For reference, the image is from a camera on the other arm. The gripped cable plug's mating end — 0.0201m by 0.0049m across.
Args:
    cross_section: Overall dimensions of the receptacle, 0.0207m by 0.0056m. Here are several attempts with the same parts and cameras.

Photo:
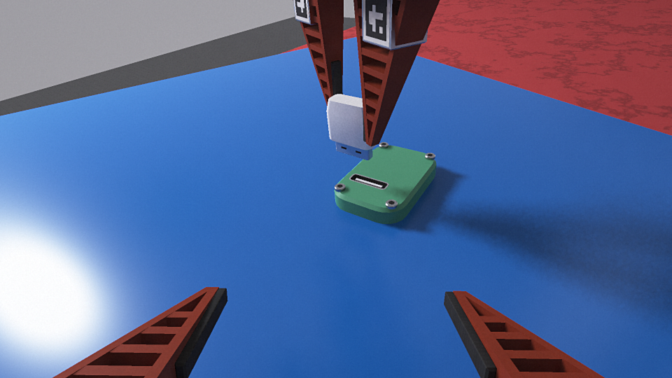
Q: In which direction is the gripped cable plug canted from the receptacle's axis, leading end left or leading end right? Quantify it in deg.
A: 1° right
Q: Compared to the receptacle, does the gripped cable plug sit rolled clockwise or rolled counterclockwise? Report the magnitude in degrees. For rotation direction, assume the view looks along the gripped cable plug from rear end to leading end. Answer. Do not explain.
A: 3° clockwise
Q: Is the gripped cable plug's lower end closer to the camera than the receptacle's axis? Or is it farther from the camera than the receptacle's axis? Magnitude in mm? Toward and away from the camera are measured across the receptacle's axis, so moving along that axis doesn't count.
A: 1 mm closer
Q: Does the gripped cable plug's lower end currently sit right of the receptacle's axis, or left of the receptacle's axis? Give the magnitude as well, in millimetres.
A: 7 mm left
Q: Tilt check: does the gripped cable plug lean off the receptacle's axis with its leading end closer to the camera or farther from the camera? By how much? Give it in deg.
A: 1° farther

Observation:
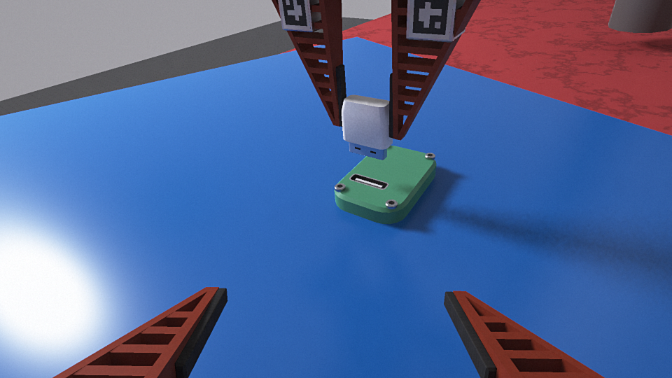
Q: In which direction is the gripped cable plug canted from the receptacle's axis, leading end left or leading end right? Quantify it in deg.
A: 0°
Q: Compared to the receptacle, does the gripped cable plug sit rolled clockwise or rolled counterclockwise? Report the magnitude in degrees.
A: 0°
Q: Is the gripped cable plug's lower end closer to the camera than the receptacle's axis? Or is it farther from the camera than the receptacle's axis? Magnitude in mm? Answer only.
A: 0 mm
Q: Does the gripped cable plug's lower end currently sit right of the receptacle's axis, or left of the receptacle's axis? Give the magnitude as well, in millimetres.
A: 0 mm
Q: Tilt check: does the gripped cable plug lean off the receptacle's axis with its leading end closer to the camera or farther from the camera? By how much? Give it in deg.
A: 0°

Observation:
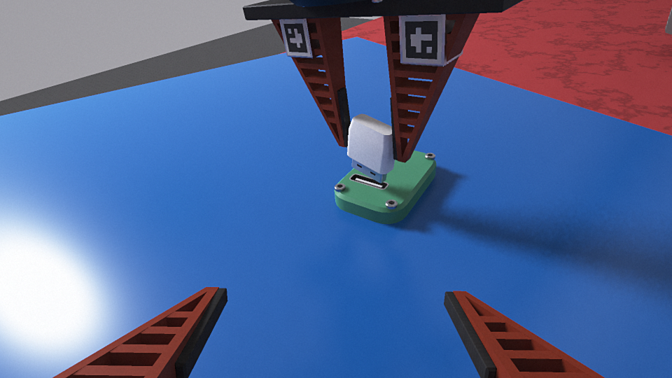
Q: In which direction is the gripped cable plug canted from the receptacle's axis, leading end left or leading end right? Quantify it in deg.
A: 6° left
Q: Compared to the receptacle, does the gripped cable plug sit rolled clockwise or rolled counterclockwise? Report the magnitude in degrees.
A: 10° clockwise
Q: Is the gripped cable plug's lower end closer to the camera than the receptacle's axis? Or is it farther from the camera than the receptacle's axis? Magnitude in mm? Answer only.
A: 5 mm closer
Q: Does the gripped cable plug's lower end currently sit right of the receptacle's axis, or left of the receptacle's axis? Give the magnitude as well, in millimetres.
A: 0 mm
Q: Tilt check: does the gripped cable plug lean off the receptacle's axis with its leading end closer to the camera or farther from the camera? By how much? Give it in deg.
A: 4° farther

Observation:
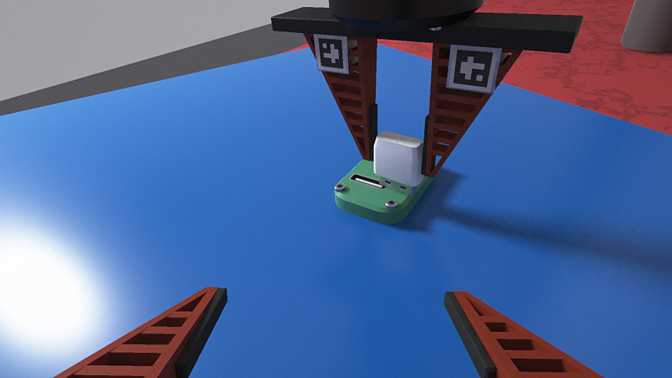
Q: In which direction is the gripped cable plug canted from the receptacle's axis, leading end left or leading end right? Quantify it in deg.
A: 0°
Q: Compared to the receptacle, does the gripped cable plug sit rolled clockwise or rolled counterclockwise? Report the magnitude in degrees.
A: 4° clockwise
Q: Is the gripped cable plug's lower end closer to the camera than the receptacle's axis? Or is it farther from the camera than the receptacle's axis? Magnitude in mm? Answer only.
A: 6 mm closer
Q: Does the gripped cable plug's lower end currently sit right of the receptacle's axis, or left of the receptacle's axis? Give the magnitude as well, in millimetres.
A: 15 mm right
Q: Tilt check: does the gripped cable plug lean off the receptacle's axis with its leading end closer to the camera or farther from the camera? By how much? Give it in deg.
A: 0°
